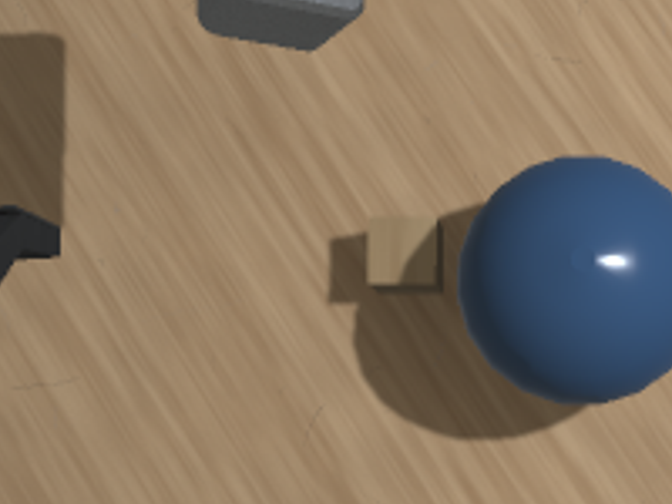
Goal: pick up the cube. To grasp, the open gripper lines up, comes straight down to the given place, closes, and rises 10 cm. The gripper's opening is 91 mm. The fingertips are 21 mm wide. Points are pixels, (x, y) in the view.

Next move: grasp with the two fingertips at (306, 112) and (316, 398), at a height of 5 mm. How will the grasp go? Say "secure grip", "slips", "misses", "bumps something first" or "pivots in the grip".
misses
